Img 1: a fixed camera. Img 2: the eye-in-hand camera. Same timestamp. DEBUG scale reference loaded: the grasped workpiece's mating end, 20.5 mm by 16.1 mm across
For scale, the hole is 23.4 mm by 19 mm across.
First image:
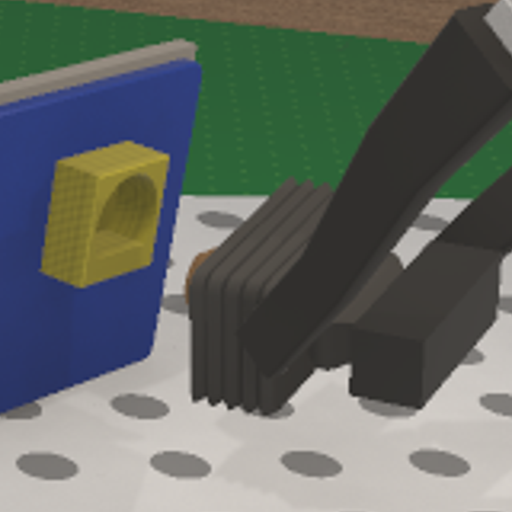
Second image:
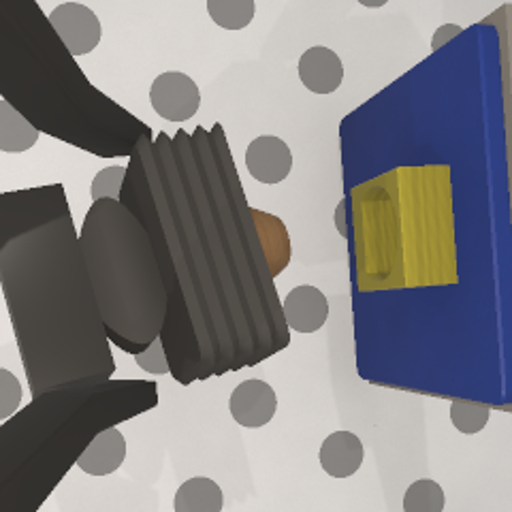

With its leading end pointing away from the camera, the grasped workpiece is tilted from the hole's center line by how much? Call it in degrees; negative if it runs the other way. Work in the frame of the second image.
7
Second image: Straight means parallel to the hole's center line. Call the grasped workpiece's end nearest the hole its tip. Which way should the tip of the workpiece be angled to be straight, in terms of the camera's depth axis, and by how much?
Toward the camera, 7°
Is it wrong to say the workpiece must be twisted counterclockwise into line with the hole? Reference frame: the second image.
Yes
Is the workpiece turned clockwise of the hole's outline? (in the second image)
No.
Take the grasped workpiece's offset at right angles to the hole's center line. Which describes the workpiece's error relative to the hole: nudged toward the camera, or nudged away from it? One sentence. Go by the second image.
It's nudged away from the camera.
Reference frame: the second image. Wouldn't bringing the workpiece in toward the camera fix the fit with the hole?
Yes
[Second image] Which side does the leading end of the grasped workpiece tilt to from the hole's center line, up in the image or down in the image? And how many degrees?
9 degrees up
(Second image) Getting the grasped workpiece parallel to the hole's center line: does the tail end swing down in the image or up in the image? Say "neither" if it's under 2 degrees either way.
up
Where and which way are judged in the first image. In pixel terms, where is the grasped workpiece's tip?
(197, 280)
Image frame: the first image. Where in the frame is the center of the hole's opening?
(126, 222)
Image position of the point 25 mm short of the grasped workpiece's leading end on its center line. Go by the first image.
(295, 298)
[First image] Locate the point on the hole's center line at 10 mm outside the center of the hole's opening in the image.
(159, 234)
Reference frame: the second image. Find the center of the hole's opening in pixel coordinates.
(376, 234)
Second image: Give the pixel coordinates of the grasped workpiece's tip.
(278, 241)
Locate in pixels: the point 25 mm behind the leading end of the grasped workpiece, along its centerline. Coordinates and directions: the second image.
(183, 263)
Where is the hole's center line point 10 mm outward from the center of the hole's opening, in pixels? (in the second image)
(338, 236)
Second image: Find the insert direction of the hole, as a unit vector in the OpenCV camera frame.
[0.96, -0.08, 0.26]
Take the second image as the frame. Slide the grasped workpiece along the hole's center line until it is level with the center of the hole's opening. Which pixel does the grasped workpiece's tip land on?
(364, 237)
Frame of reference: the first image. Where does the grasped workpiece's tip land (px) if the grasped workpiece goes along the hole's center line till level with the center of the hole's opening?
(121, 250)
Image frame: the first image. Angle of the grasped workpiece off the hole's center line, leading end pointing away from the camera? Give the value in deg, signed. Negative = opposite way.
-6
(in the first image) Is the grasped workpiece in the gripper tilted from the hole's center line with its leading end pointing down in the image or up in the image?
down
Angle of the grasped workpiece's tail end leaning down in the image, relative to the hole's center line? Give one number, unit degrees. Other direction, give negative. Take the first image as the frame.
-9
